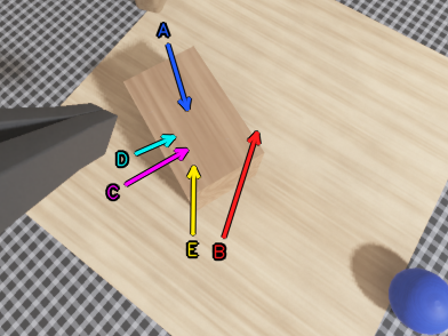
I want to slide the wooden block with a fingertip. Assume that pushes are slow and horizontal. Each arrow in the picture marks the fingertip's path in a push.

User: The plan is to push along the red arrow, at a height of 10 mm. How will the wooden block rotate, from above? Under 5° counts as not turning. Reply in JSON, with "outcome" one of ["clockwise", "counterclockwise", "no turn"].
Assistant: {"outcome": "counterclockwise"}

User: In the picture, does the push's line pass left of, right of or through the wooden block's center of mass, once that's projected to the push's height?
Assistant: Right of it

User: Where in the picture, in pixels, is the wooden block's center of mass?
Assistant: (194, 132)

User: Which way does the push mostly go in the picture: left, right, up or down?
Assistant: up

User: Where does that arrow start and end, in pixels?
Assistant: From (224, 236) to (256, 133)
